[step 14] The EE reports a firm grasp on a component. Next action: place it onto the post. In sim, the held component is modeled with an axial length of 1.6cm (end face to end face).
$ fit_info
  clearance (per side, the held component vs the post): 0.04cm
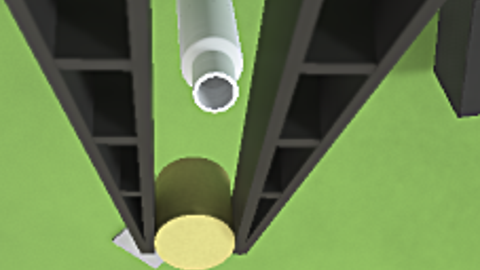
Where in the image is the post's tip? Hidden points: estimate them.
(215, 93)
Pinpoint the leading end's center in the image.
(193, 184)
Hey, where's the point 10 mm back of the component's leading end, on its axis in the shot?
(194, 220)
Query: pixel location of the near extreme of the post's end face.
(213, 72)
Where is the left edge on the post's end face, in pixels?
(192, 95)
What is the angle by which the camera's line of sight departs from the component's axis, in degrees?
42
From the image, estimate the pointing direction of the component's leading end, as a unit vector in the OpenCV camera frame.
[-0.03, -0.77, 0.64]
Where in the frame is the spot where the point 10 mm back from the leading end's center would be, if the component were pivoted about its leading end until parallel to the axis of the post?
(195, 216)
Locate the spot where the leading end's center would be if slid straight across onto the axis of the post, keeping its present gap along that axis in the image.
(229, 205)
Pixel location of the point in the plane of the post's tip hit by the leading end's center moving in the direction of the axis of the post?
(184, 73)
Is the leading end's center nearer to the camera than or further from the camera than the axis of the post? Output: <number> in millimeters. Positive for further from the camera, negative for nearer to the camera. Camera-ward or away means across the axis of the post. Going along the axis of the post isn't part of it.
-6.1
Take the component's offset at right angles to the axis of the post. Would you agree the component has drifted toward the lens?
Yes
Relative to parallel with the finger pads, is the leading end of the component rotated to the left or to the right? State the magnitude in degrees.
0°
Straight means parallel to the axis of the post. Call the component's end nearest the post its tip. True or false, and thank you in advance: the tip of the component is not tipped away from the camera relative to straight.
True
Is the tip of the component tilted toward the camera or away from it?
toward
